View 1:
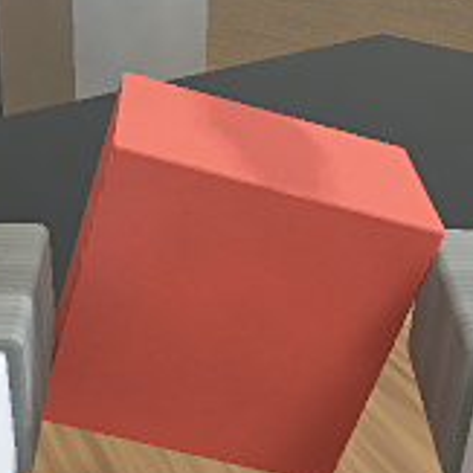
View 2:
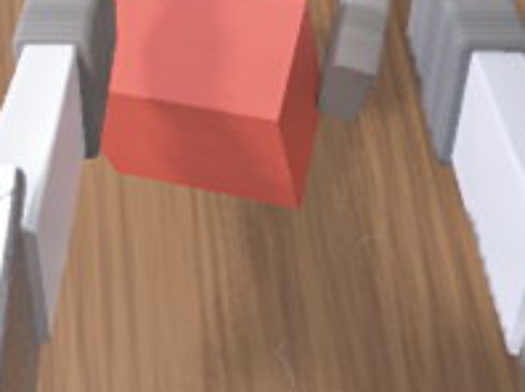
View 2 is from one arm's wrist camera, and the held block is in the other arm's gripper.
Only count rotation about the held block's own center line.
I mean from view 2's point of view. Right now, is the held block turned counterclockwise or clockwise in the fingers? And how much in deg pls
Counterclockwise, 16°
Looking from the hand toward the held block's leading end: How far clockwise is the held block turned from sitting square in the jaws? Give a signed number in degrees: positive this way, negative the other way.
16
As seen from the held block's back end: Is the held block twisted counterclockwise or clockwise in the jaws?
Clockwise
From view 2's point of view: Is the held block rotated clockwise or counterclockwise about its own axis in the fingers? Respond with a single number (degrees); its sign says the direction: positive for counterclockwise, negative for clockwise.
16
